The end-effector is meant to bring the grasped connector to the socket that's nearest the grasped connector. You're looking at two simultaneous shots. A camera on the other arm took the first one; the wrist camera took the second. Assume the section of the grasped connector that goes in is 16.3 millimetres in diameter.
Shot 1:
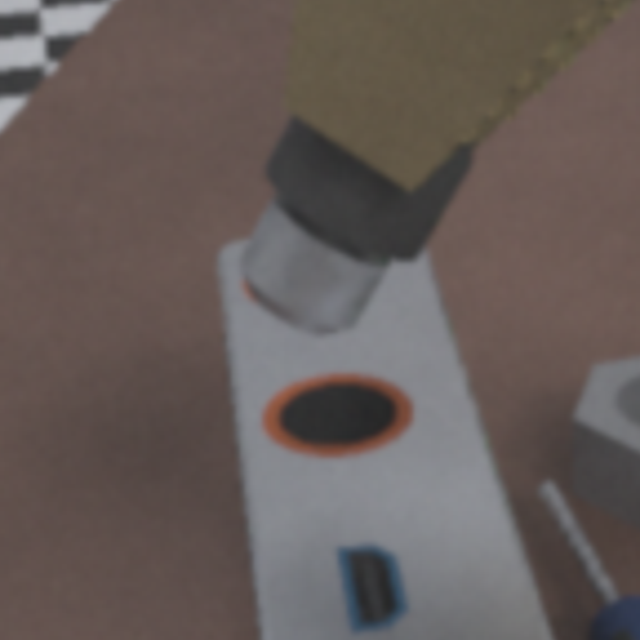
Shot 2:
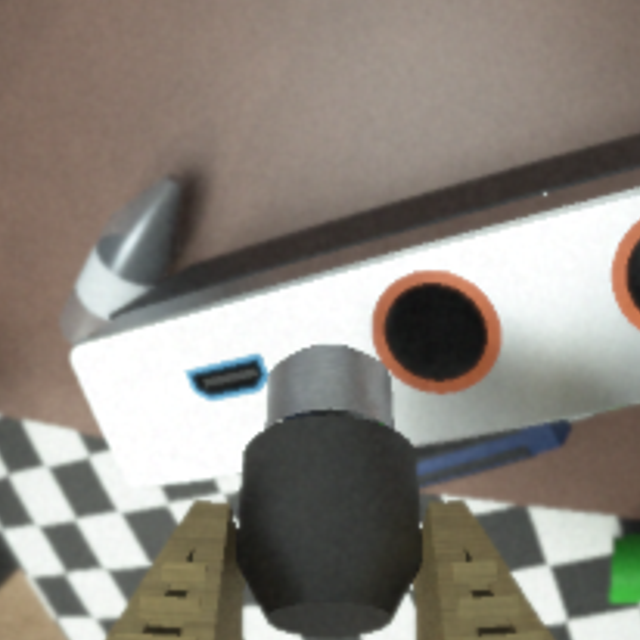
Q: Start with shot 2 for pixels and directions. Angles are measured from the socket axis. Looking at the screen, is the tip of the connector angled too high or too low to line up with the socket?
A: Too high
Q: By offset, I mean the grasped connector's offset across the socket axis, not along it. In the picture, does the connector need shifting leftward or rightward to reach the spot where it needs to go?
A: It needs shifting rightward.
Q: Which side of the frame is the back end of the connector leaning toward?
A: Right
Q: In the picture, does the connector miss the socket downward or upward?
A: It misses upward in the picture.
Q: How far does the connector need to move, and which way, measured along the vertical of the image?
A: 2.0 mm toward the bottom
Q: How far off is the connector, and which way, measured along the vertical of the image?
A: 2.0 mm toward the top
